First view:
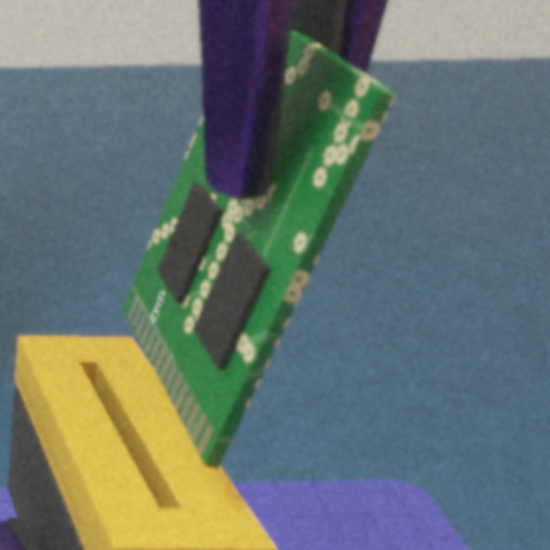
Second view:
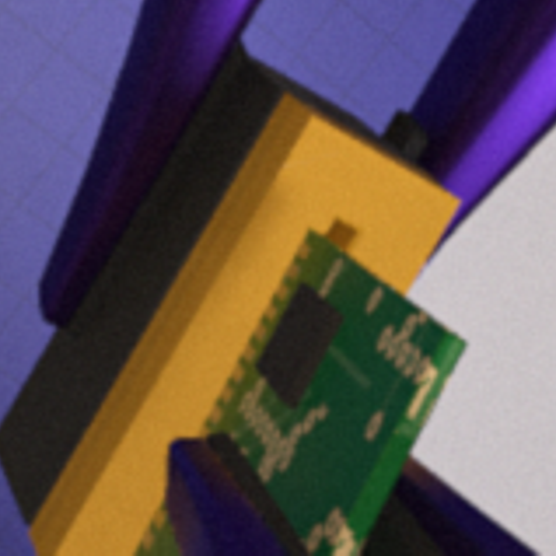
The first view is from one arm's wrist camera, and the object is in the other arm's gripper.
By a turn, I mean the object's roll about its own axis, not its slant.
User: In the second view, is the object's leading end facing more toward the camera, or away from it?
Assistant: Away

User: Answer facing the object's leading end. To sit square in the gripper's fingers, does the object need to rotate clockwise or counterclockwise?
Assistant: Clockwise

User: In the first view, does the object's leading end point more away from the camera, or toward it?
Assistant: Away

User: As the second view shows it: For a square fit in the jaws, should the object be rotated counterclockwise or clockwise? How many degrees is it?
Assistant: Counterclockwise, 30 deg

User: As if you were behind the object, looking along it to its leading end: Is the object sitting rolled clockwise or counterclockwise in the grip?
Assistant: Clockwise
